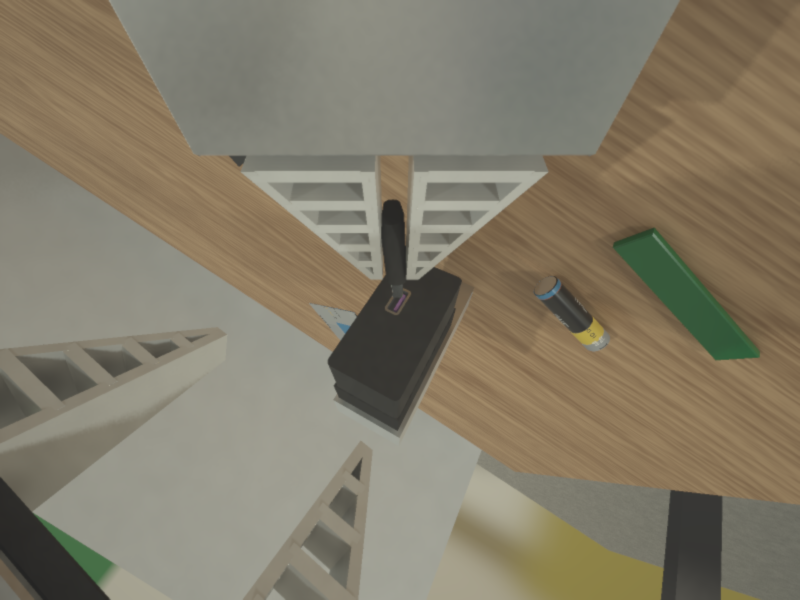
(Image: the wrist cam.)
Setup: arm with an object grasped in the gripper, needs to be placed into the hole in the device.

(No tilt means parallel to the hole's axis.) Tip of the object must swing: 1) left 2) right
1
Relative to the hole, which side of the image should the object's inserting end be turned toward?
Left
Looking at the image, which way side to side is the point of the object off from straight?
Right
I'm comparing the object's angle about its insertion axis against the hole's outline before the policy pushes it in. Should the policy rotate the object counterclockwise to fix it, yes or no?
No.
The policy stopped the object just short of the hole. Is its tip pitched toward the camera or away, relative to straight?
Its tip is pitched toward the camera.
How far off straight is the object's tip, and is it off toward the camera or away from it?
2°, toward the camera
